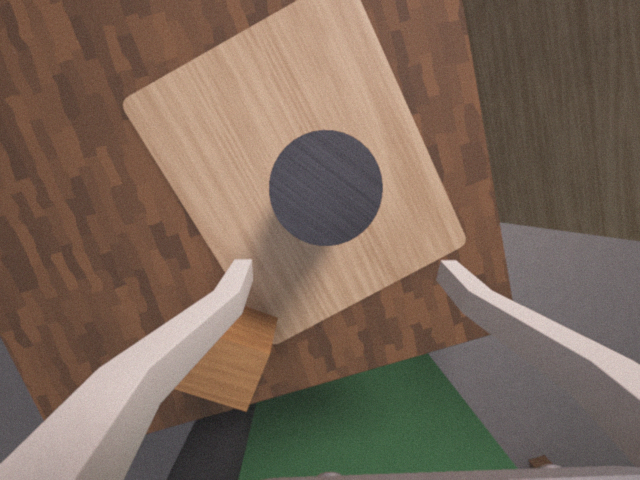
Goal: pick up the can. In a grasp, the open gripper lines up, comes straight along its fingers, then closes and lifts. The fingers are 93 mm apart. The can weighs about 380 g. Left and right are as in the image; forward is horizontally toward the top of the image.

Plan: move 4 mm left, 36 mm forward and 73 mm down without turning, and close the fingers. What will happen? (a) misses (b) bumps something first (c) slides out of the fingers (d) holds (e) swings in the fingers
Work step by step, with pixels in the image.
Open fingertips: [264, 195] and [390, 198]
Their height above the table: 85 mm
Way in: clear.
The fingers overlap it by 27 mm from their tips.
Width at the pads: 73 mm
Once gripped, the pads press on it head-on.
Weight: about 380 g
Center of mass: [321, 191]
The pads can hold that.
Answer: d
